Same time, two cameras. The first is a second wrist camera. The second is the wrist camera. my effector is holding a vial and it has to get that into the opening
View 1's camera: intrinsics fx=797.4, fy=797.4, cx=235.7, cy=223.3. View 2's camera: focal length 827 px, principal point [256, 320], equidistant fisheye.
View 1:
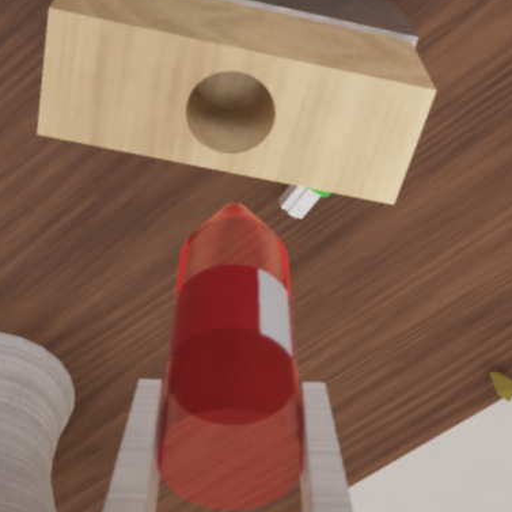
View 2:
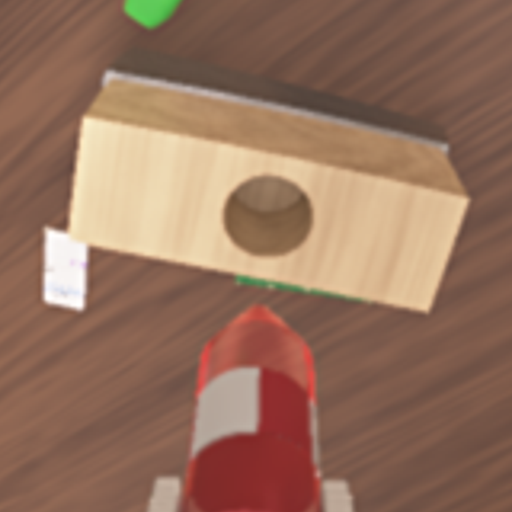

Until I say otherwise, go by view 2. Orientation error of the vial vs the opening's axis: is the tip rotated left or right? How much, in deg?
0 deg
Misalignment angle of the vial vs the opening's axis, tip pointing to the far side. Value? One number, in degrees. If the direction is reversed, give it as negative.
0
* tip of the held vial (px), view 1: [234, 212]
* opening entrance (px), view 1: [230, 113]
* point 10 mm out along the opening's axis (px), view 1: [229, 127]
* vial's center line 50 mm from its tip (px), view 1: [232, 348]
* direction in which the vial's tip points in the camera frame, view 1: [0.01, -0.53, 0.85]
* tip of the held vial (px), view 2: [258, 316]
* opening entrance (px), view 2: [268, 217]
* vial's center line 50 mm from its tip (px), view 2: [253, 453]
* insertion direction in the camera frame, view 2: [0.02, -0.52, 0.85]
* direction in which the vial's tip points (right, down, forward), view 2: [0.02, -0.52, 0.85]
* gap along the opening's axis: 58.1 mm
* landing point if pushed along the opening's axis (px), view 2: [261, 215]
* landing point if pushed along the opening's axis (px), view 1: [237, 115]
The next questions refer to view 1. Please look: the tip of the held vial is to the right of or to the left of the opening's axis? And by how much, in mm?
right, 2.1 mm
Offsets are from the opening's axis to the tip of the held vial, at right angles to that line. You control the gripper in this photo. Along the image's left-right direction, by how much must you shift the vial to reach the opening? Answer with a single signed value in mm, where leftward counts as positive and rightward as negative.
+2.1 mm
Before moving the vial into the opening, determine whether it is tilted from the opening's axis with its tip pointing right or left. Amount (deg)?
0 deg
